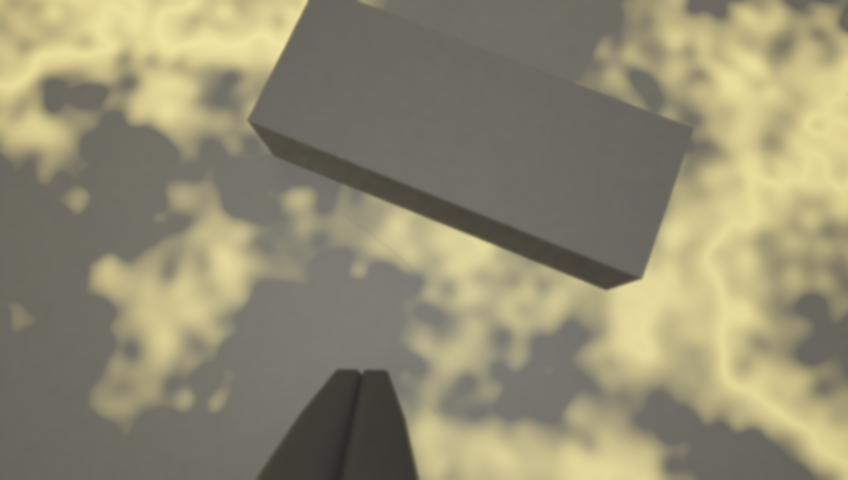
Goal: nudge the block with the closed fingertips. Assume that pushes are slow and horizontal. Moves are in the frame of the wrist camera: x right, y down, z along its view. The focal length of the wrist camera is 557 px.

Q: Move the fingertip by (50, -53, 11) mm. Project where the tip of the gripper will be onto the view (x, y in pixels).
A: (626, 109)

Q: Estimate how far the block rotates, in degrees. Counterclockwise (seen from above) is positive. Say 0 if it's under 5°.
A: 46

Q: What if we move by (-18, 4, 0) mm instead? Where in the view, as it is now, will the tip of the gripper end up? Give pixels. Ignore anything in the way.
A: (259, 422)
